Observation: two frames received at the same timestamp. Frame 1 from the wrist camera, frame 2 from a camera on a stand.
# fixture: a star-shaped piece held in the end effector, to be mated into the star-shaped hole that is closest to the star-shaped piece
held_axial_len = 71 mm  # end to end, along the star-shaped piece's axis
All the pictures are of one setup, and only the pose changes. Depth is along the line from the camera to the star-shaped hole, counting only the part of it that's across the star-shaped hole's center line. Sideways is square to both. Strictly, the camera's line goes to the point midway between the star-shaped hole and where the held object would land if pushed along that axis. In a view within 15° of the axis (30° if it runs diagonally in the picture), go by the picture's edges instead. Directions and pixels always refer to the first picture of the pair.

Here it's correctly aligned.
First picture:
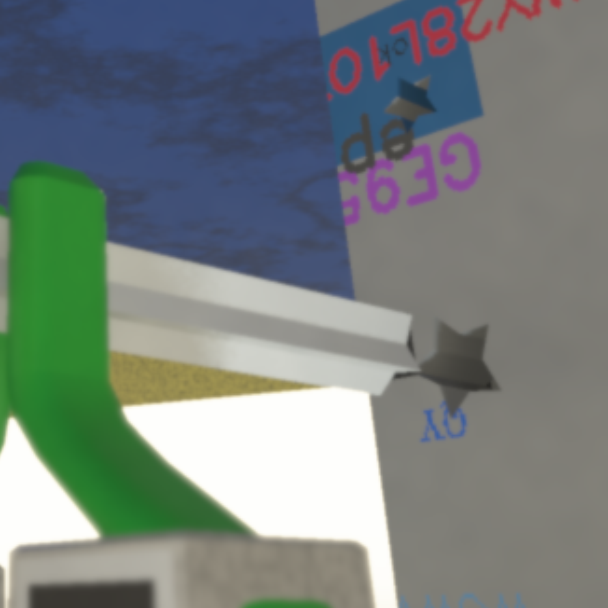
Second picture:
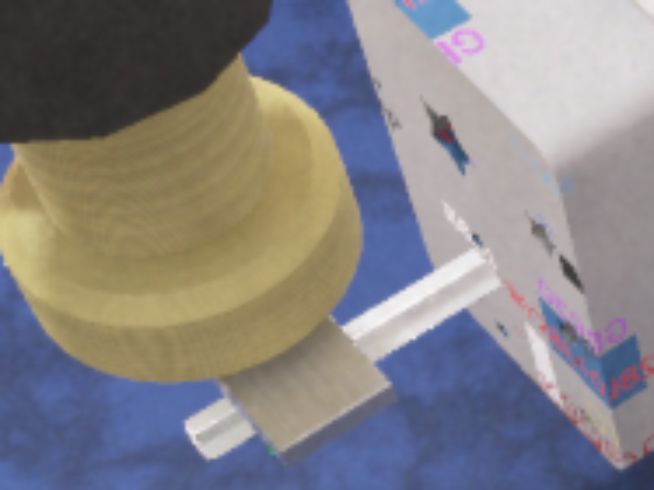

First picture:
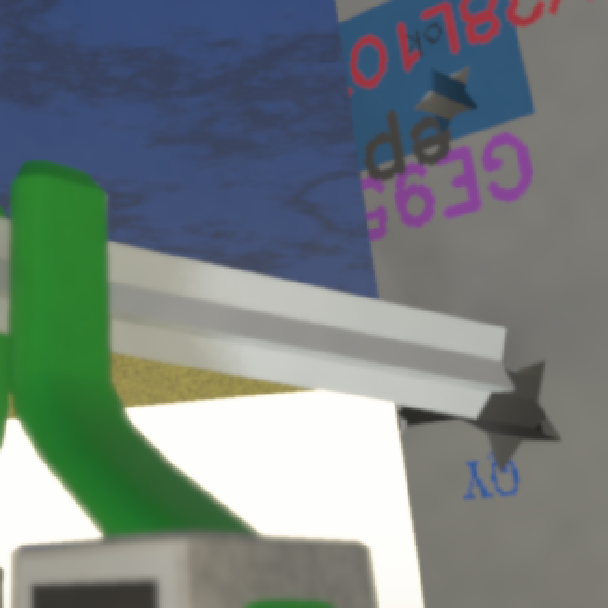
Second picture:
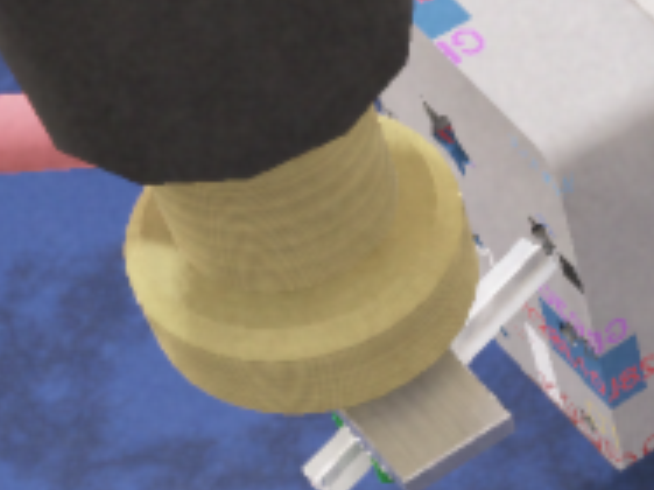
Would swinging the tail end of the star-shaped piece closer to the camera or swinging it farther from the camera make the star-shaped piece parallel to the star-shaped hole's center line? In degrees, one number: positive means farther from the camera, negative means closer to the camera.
-15.1
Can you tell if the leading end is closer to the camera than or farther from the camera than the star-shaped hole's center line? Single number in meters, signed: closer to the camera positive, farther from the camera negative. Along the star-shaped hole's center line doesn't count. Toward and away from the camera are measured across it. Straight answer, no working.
-0.002
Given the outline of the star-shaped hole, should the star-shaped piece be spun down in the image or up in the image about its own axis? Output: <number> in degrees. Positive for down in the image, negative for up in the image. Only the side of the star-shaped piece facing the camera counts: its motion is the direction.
0.0
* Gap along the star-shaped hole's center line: 0.001 m

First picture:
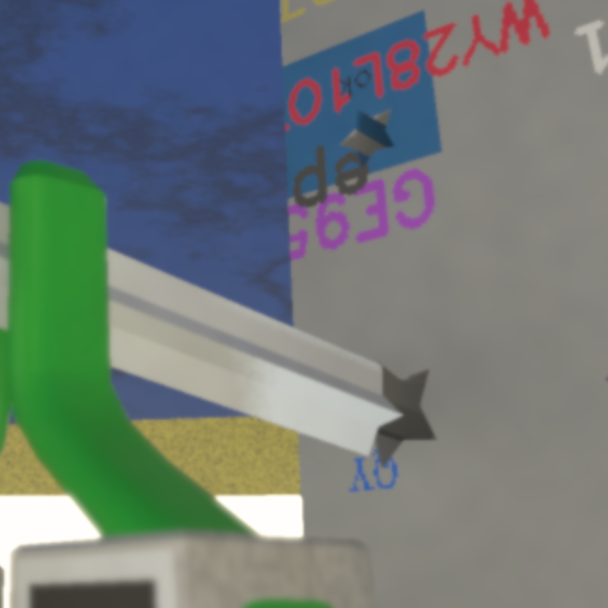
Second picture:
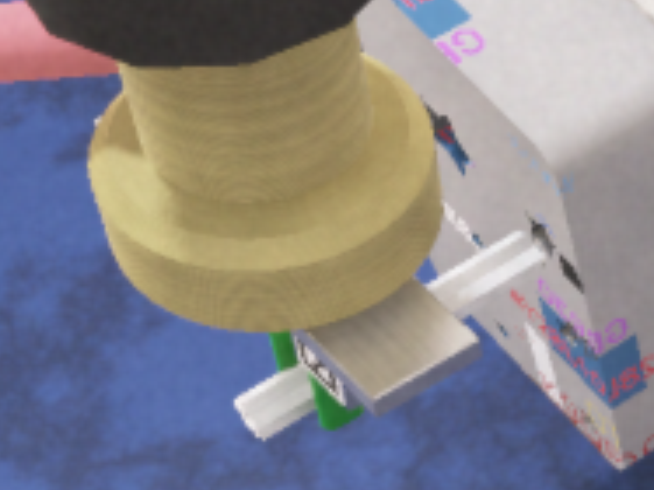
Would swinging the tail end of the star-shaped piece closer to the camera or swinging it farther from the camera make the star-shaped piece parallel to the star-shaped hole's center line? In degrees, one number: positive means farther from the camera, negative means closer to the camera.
0.3
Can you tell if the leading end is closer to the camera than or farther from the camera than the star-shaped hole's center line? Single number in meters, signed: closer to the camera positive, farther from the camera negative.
-0.001
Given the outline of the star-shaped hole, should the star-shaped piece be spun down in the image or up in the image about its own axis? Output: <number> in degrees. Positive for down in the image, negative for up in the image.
20.8
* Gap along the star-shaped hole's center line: 0.003 m

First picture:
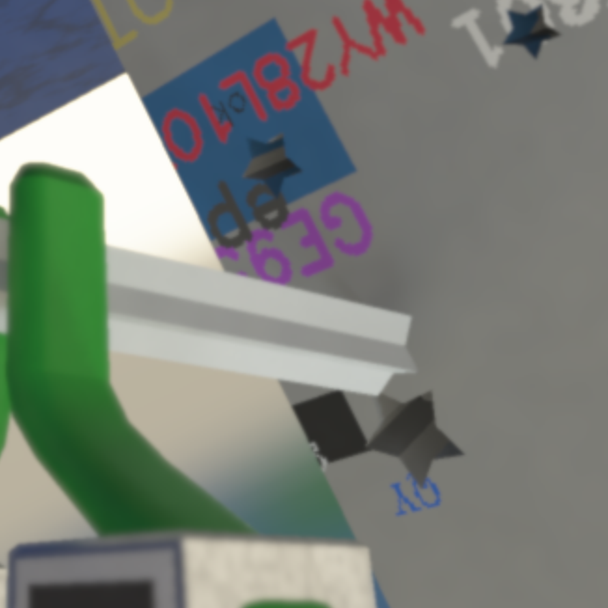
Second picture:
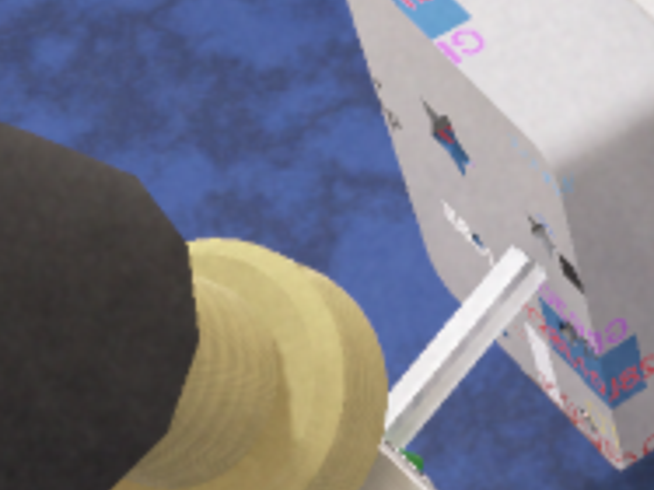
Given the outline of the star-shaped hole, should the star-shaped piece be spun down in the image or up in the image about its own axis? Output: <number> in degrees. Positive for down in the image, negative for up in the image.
-8.8
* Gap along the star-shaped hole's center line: 0.002 m

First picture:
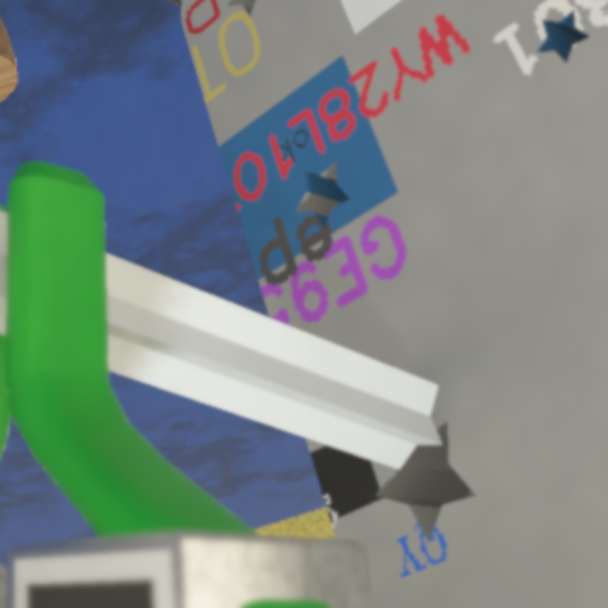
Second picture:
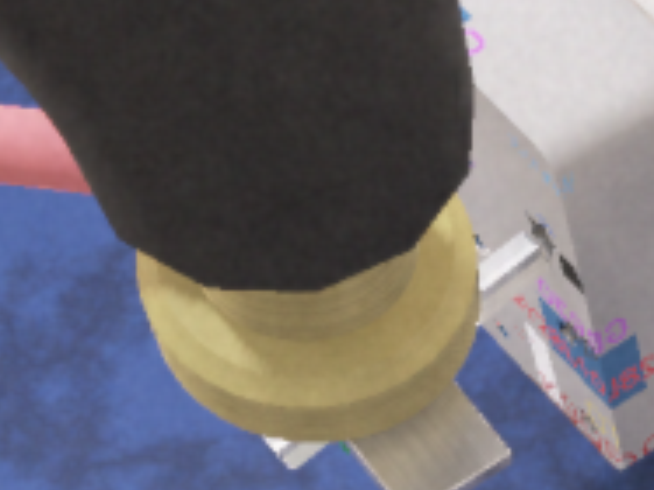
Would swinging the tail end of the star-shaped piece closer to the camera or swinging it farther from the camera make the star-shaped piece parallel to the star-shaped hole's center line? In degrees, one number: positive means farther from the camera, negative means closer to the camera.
-5.1
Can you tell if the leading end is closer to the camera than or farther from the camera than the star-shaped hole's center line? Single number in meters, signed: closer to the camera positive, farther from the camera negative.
-0.001
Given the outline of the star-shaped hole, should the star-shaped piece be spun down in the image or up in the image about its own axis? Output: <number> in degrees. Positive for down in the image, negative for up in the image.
-14.1
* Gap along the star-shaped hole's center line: 0.001 m

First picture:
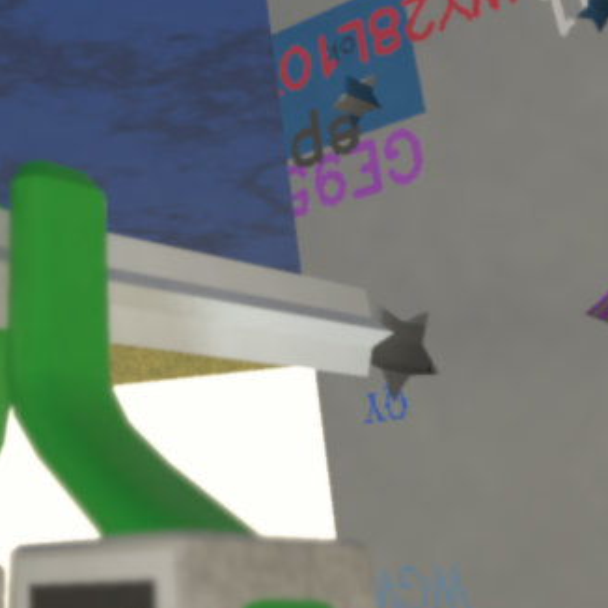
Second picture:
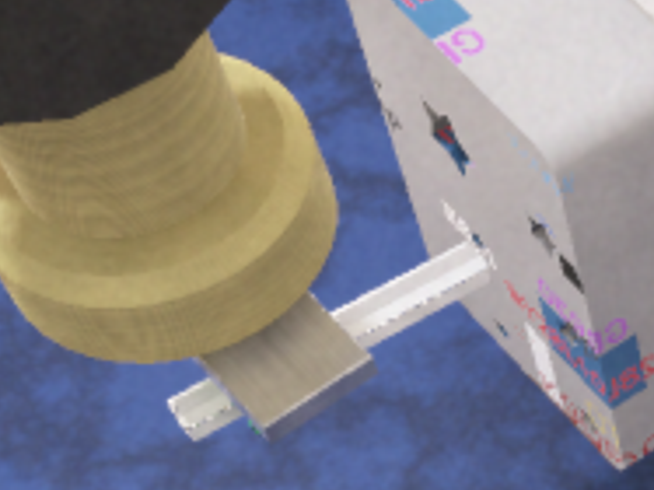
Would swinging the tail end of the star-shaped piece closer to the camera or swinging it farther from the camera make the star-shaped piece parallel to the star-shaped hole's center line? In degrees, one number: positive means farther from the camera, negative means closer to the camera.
2.5
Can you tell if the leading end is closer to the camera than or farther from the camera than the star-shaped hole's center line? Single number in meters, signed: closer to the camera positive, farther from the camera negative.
0.003
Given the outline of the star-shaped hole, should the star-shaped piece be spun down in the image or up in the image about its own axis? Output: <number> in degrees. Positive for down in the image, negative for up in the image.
26.5
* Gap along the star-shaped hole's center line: 0.014 m
